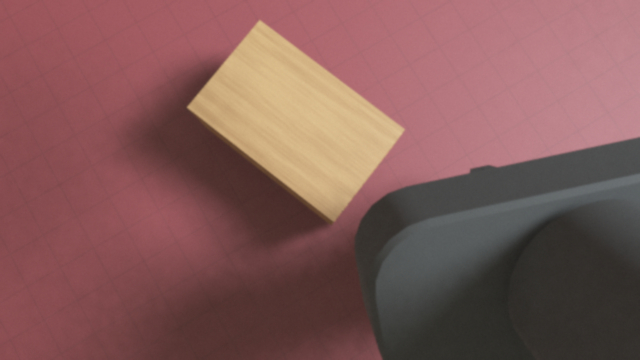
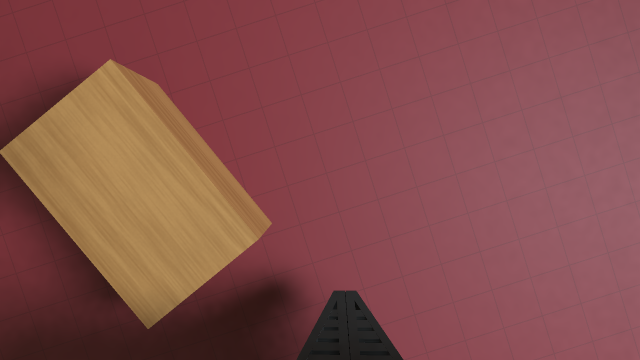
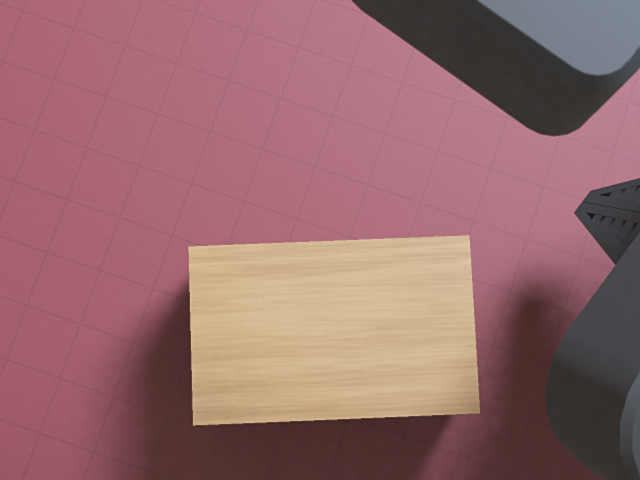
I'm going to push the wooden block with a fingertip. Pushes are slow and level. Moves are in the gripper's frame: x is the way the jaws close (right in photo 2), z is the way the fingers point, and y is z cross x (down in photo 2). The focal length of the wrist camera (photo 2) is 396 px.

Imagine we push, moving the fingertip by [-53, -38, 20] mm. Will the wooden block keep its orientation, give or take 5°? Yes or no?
No

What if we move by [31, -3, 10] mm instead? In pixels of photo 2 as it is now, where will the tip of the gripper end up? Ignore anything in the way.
[423, 280]

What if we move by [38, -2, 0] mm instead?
[450, 300]

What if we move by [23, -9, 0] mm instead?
[411, 286]

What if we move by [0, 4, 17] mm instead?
[341, 279]

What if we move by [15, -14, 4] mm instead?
[386, 268]

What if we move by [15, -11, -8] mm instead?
[393, 298]
